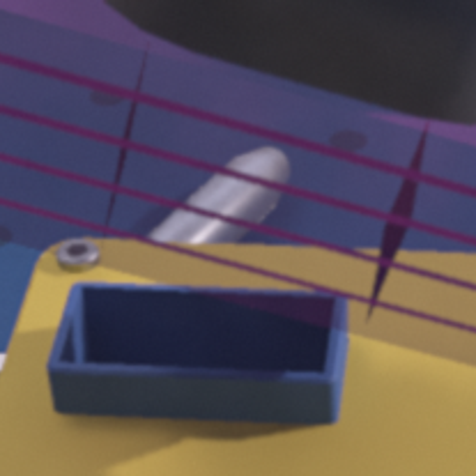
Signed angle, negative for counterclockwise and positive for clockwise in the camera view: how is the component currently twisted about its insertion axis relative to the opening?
2°
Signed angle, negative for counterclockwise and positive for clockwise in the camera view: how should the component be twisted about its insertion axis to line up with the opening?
-2°
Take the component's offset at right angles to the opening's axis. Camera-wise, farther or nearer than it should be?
Farther
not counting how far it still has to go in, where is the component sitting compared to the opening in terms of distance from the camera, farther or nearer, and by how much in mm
farther, 0.8 mm
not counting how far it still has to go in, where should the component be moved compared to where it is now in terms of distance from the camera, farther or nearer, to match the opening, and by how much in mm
nearer, 0.8 mm
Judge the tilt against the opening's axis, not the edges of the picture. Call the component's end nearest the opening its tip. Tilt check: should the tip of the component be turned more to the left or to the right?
right
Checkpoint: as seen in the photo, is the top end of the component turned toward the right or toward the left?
right
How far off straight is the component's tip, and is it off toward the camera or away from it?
21°, away from the camera
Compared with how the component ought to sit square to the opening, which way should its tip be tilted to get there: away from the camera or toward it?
Toward it
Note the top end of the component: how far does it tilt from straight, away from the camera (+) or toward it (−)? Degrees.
-21°
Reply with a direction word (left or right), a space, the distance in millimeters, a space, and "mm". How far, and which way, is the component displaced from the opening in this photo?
right 5.4 mm
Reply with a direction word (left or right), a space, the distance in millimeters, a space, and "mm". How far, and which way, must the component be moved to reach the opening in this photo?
left 5.4 mm
